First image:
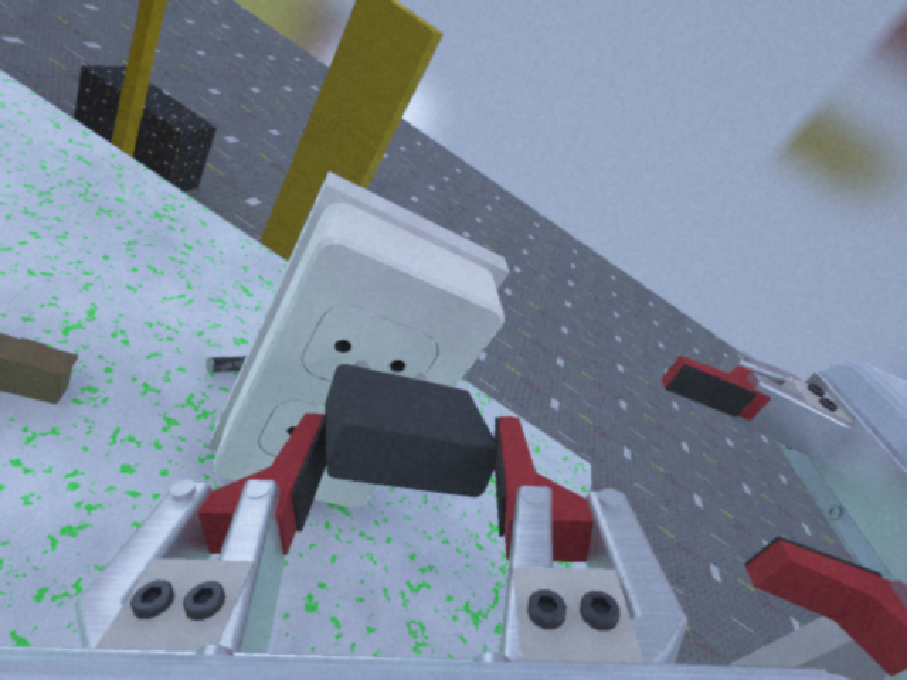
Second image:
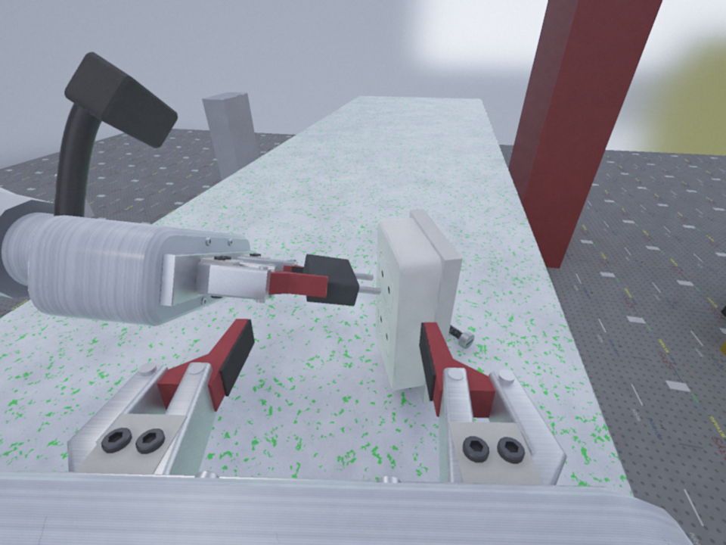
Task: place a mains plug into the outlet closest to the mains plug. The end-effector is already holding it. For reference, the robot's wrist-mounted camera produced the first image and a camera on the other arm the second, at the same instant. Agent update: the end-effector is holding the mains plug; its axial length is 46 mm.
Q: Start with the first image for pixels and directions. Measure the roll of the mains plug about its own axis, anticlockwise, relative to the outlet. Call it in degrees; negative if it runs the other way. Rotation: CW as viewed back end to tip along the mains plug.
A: 7

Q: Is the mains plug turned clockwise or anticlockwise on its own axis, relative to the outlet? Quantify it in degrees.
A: anticlockwise, 7 deg

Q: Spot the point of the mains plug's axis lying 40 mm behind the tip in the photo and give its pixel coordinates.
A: (413,447)

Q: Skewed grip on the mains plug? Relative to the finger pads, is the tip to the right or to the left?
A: left

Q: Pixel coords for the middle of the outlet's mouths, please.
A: (370,356)

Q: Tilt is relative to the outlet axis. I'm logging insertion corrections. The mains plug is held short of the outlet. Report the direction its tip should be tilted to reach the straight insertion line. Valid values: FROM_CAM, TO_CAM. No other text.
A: TO_CAM

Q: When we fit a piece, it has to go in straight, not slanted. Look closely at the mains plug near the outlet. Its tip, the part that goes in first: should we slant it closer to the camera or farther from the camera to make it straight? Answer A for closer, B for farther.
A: A

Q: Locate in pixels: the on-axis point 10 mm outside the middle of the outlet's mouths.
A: (370,377)

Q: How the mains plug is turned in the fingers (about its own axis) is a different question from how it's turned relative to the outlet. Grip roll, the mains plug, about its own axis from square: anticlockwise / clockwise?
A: clockwise

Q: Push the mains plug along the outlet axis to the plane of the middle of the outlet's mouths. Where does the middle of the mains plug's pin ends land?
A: (391,355)

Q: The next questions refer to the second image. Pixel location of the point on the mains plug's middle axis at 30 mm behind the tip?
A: (332,279)

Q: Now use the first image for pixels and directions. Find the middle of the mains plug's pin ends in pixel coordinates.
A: (391,372)

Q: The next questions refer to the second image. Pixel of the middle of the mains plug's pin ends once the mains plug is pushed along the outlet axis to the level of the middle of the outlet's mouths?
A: (387,283)

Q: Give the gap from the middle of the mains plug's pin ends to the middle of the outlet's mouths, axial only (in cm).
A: 0.78 cm

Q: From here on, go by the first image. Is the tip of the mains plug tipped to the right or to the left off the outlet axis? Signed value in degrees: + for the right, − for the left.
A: -7

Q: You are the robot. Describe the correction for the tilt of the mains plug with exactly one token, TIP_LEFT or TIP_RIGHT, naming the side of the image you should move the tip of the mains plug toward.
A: TIP_RIGHT

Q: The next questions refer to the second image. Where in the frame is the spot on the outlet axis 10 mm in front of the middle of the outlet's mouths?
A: (371,283)

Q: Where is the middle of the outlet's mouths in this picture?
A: (385,281)

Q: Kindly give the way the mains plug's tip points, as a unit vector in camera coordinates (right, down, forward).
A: [0.95, 0.12, 0.30]

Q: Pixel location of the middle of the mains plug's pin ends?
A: (376,284)

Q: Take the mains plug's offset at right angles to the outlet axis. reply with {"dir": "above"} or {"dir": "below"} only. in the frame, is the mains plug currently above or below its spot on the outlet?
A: {"dir": "below"}
